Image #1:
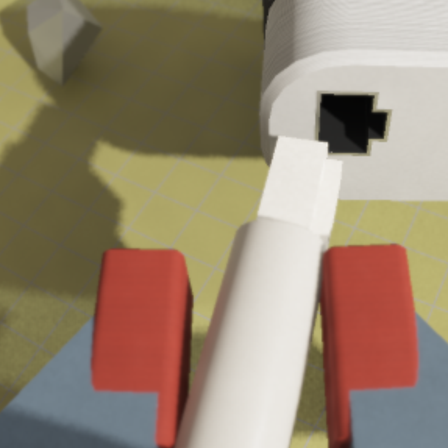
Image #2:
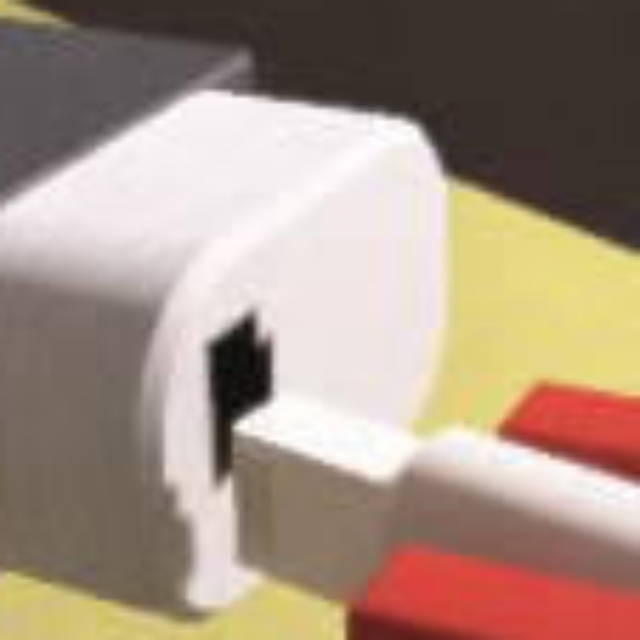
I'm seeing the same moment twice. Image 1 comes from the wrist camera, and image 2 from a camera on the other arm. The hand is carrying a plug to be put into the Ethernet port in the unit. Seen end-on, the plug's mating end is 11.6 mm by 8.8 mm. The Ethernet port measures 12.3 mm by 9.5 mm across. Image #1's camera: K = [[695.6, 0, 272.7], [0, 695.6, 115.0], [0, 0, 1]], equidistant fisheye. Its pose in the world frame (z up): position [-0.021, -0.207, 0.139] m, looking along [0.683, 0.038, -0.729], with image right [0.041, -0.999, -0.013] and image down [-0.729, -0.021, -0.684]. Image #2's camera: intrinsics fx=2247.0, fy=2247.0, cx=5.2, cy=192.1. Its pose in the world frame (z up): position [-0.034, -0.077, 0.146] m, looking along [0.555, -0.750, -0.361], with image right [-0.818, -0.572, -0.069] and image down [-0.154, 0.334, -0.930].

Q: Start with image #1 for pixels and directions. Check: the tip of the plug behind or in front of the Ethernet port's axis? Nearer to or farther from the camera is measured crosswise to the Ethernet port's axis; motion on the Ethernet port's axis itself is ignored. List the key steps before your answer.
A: Image #1: tip at [302, 165], Ethernet port at [344, 124]
Image #2: tip at [258, 477], Ethernet port at [234, 398]
Let g be the gap along the axis, d the offset away from image #1's camera, and s the offset to the right in image #1
s ≈ -6.0 mm
In image #1 it looks 5.4 mm out along the axis: 0.74 g + 0.67 d + 0.03 s = 5.4
In image #2 it looks 5.4 mm across the axis (down is positive): 0.84 d - 0.54 s = 5.4
Solving: g = 5.2 mm, d = 2.6 mm
Answer: Behind
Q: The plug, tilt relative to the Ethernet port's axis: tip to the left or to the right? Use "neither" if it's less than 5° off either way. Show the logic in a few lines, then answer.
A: Tip at [302, 165]
30 mm back along its center line: [255, 362]
If it were straight, that would be at [298, 366]
The difference has a component of 42.5 px to the left
At about 8.65 px/mm, that's 42.5 / 8.65 = 4.9 mm
Its rear end leans asin(4.9 / 30) = 9° that way, so its tip points to the right
Answer: Right
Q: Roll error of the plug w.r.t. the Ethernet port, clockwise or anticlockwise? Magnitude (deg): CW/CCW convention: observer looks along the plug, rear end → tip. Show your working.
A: Across its tip, its midline runs from [271, 160] to [333, 170]
Matched to the Ethernet port, that would run from [271, 160] to [333, 170]
So it's rolled about 0°
Answer: 0°
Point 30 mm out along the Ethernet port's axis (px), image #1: [350, 316]
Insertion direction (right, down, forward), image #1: [0.04, -0.73, 0.68]
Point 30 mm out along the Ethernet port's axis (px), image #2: [605, 485]
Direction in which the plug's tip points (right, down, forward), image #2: [-0.71, -0.21, 0.67]
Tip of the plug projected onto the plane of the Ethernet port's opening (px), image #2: [197, 462]
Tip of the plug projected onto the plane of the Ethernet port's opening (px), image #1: [303, 136]
